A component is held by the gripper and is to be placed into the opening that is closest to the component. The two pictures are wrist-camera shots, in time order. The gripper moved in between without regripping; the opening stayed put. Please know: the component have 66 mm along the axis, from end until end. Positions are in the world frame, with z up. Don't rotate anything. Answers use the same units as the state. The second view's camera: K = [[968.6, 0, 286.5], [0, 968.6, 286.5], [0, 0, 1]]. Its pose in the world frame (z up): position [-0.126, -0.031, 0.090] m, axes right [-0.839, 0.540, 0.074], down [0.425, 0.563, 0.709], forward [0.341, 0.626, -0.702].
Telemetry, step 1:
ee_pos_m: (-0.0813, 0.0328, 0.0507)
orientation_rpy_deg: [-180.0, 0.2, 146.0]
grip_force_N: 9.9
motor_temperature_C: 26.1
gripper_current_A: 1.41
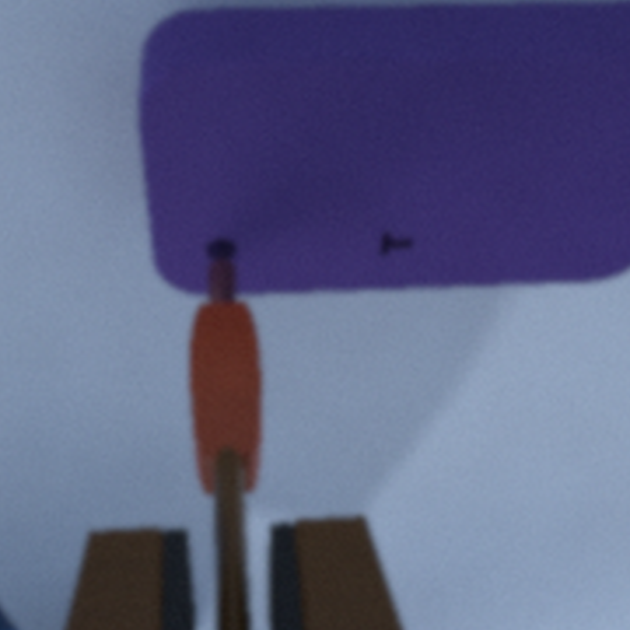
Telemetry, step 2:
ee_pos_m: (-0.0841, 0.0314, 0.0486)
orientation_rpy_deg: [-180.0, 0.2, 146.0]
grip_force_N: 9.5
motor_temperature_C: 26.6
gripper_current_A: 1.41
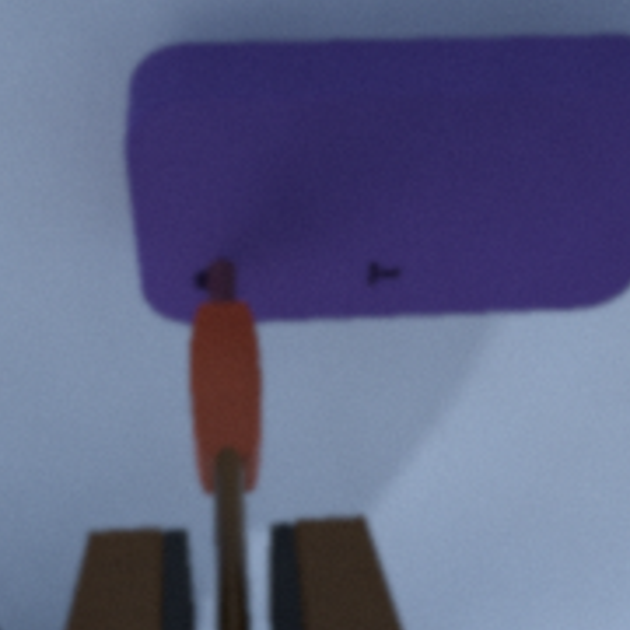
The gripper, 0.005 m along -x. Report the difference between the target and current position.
(-0.0050, 0.0000, 0.0000)
